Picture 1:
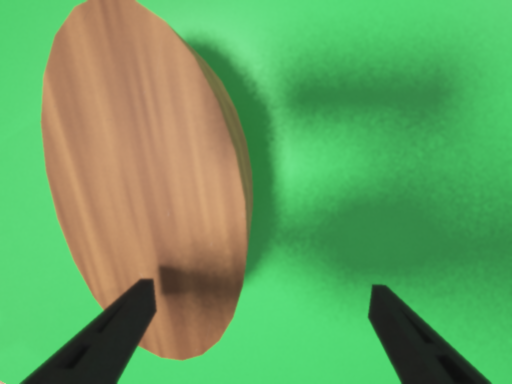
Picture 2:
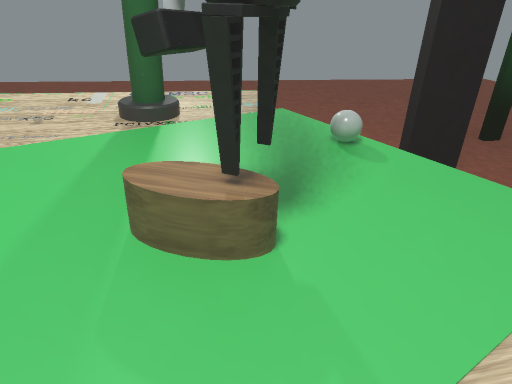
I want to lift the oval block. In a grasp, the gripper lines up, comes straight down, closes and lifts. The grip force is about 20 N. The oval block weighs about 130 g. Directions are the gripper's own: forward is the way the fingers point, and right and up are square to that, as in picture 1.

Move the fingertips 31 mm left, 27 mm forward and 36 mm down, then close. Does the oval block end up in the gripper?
No

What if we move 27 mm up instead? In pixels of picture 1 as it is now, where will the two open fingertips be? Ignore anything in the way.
(146, 206) and (382, 210)

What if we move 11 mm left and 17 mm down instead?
(125, 343) and (326, 349)

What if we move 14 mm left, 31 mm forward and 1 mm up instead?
(150, 243) and (303, 247)

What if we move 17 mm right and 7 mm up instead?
(215, 275) and (437, 280)
